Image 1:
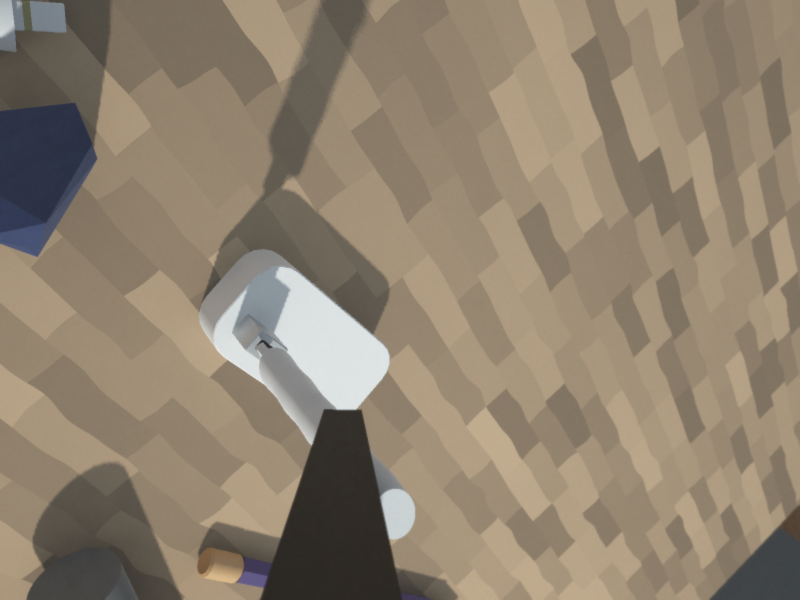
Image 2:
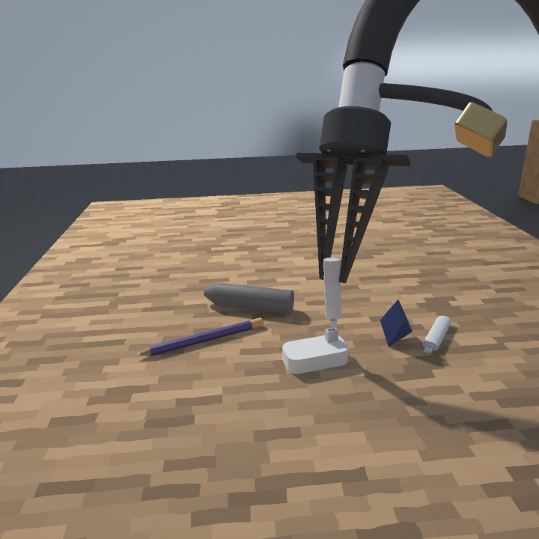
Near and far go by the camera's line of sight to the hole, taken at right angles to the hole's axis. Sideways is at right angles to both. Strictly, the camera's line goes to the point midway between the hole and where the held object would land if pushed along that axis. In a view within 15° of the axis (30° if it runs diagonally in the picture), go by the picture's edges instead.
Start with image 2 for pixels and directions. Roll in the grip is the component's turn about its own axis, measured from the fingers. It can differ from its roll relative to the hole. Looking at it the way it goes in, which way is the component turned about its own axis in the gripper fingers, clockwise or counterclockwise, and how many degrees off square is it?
21° counterclockwise
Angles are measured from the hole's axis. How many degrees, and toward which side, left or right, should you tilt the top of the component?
3 degrees, right
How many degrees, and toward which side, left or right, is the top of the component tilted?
3 degrees, left
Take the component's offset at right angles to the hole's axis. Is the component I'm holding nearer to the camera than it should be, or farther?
It's farther than it should be.
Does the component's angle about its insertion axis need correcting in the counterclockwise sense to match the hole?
Yes.
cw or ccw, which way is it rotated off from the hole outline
cw
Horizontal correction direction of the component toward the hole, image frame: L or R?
L
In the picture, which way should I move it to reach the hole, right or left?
left
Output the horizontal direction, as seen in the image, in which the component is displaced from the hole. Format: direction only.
right
